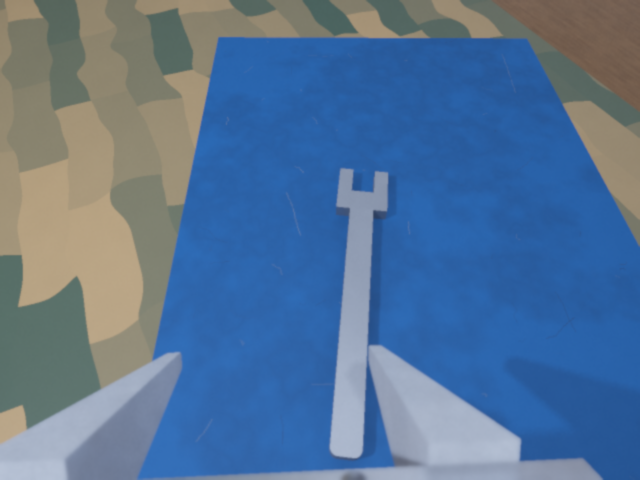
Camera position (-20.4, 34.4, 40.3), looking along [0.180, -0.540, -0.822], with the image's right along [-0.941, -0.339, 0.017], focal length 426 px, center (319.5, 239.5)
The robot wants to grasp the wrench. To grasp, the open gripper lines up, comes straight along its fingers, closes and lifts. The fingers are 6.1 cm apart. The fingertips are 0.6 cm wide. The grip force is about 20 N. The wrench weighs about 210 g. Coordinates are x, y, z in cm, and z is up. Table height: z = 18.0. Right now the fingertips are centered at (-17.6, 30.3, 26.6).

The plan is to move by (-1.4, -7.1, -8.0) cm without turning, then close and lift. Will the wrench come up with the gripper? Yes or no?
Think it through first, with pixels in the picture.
Open fingertips: (304, 300) and (411, 297)
Their height above the table: 0.6 cm
Way in: clear.
The fingers overlap it by 0.7 cm from their tips.
Width at the pads: 1.5 cm
Once gripped, the pads press on it about 10° from head-on.
Weight: about 210 g
Center of mass: (357, 275)
The pads can hold that.
Answer: Yes

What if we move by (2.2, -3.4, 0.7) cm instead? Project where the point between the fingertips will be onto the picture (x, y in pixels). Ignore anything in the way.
(254, 244)

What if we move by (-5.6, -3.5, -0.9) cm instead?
(456, 328)

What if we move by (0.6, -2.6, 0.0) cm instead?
(289, 284)

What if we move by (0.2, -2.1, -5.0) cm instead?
(297, 348)
